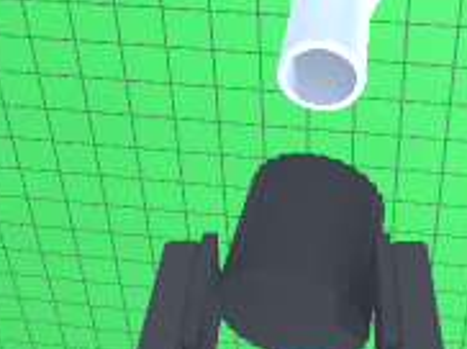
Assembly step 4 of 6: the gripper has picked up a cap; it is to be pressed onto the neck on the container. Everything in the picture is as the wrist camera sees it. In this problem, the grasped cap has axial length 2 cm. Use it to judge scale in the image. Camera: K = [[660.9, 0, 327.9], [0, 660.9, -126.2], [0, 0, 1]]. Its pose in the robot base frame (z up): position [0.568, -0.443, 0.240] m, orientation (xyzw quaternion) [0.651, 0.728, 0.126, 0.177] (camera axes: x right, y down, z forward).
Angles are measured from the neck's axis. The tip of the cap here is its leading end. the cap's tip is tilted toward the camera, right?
yes
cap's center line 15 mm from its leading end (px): (298, 283)
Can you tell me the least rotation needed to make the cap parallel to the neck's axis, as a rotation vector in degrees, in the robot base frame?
[-5, -5, 0]
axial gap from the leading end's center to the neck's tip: 25 mm
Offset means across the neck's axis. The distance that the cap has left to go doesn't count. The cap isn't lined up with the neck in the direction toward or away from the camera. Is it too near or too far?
Too far
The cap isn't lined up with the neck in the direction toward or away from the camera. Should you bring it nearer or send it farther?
Nearer
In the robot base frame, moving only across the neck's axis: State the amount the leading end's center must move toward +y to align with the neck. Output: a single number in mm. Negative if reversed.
-3
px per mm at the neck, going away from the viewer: 3.7
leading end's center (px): (317, 198)
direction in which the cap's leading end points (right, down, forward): [0.19, -0.48, 0.86]
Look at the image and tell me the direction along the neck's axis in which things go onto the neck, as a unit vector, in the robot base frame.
[0.00, 0.00, -1.00]
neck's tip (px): (320, 77)
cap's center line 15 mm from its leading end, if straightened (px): (307, 280)
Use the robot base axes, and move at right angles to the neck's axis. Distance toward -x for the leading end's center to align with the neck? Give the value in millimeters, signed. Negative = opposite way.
5
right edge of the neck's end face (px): (364, 84)
